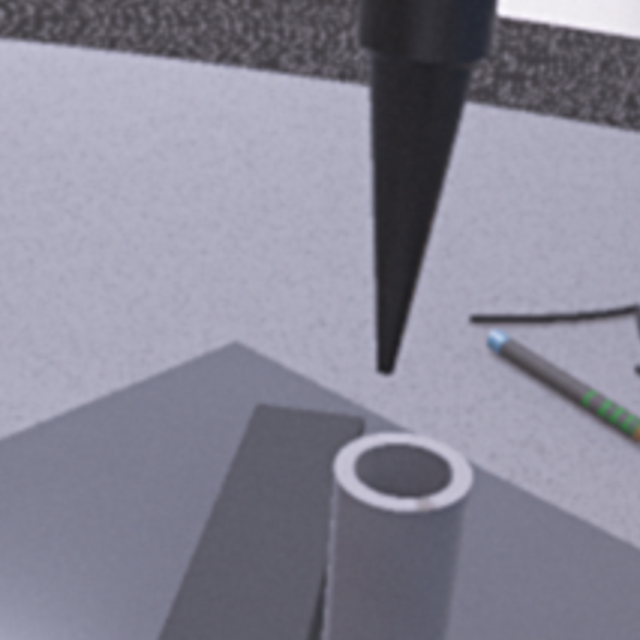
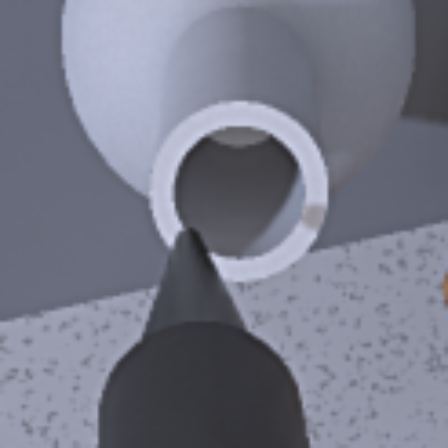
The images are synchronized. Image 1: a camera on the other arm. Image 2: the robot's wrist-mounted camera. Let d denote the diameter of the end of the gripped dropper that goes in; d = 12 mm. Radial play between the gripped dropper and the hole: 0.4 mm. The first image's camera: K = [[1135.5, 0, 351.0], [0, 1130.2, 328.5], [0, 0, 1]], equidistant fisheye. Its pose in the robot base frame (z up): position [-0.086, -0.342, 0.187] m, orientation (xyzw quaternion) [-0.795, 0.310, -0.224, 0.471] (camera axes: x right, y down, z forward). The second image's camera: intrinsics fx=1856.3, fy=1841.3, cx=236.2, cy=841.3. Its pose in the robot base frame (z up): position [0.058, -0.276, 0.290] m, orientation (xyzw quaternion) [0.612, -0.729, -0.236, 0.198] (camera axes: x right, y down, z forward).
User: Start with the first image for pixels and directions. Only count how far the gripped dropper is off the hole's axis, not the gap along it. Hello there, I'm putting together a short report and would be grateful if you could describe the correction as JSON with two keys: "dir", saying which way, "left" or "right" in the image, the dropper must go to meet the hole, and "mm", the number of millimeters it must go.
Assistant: {"dir": "right", "mm": 3.5}

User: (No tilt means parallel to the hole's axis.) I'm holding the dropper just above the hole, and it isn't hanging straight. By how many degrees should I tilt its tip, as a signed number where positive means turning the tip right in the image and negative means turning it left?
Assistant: 1.5°

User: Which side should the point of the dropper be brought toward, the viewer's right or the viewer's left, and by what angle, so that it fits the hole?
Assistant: The viewer's right, 1.5°

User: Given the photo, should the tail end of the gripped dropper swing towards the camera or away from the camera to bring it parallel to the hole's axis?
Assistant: away

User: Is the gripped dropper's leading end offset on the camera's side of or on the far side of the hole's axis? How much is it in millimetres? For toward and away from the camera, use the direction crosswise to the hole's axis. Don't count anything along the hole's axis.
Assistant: 3.2 mm to the far side
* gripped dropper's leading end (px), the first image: (385, 370)
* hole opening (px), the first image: (403, 469)
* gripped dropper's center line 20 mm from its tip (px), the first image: (403, 222)
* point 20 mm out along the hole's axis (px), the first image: (418, 328)
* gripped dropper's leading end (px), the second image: (188, 240)
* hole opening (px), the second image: (239, 193)
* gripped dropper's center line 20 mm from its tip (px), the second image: (193, 317)
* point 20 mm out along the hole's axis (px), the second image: (239, 262)
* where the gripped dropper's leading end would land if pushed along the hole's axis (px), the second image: (191, 200)
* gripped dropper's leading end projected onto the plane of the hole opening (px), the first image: (377, 453)

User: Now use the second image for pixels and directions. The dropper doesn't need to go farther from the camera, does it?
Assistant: No, it doesn't.

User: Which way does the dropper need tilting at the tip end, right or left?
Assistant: Right

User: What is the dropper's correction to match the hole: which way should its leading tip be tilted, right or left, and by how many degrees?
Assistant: Right, 2.5 degrees
